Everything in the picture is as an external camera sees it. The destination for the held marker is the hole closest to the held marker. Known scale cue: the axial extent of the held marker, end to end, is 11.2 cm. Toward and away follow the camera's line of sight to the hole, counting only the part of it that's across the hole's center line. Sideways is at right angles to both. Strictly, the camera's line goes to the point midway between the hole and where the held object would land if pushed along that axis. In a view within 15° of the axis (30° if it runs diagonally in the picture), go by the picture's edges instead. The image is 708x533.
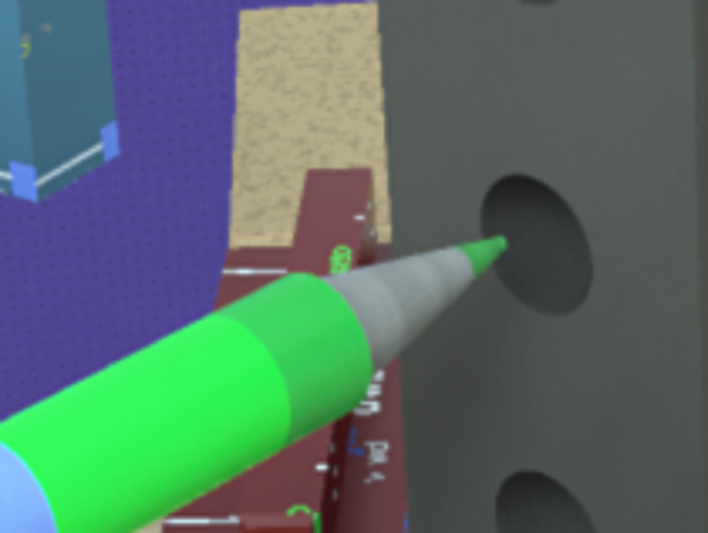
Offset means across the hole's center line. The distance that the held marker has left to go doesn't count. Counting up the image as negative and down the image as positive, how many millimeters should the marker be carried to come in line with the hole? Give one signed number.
+2.0 mm
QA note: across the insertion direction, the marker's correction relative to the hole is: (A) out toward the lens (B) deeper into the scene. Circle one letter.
B
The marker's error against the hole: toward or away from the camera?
Toward
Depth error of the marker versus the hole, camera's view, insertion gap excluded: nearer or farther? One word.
nearer
